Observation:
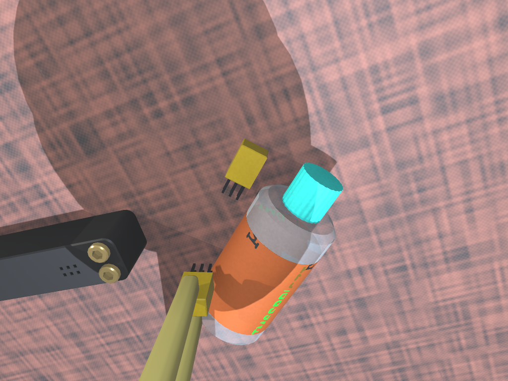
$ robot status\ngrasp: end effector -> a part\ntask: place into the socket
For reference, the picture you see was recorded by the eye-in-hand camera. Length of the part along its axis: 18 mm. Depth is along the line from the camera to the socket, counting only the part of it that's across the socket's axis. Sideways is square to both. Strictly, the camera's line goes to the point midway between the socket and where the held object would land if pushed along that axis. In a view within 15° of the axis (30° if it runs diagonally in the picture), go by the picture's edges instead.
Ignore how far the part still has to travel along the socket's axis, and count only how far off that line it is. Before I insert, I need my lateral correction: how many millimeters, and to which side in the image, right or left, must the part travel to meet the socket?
35.9 mm, left
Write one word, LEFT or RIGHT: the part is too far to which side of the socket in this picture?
RIGHT
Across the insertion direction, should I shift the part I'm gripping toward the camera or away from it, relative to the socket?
I should shift it away from the camera.
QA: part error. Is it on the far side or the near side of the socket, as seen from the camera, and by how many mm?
Near side, 26.3 mm
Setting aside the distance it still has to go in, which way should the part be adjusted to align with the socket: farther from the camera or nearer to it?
Farther
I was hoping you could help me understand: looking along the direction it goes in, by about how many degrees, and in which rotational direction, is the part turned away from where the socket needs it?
14° clockwise
